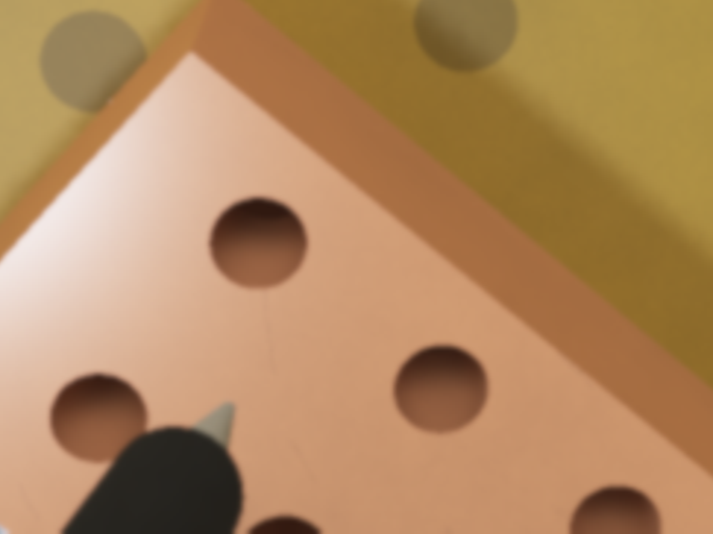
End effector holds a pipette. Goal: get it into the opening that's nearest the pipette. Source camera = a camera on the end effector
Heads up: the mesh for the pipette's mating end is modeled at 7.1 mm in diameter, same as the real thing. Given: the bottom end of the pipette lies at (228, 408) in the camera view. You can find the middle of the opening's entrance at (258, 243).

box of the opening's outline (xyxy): [208, 196, 307, 289]
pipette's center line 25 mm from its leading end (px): (165, 510)
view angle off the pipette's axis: 20.4 deg
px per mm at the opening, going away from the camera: 8.5
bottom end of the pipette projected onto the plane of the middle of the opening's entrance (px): (258, 249)
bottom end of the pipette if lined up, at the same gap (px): (227, 401)
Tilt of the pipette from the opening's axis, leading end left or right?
right
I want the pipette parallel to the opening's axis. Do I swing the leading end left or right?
left
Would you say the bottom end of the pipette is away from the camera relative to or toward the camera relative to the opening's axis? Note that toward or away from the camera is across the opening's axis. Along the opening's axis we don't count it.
away
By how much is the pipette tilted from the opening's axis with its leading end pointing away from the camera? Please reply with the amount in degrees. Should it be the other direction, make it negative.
+9.0
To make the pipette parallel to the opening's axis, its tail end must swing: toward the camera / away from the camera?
away
